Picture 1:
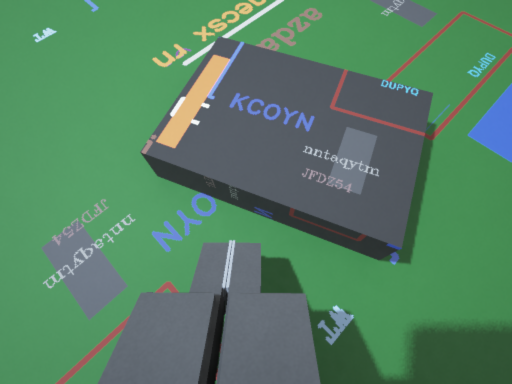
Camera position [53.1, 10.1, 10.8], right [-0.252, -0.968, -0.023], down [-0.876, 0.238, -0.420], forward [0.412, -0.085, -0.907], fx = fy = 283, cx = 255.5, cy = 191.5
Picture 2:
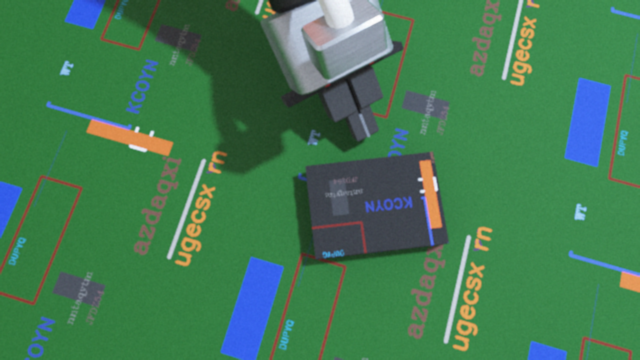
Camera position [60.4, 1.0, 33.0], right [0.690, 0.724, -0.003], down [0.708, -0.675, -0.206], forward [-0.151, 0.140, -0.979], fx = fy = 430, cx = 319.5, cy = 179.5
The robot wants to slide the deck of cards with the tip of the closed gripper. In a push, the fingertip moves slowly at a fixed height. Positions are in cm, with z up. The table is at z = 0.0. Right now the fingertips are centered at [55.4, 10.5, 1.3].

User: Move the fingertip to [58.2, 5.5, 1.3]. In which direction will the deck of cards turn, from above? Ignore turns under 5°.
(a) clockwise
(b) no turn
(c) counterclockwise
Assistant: c
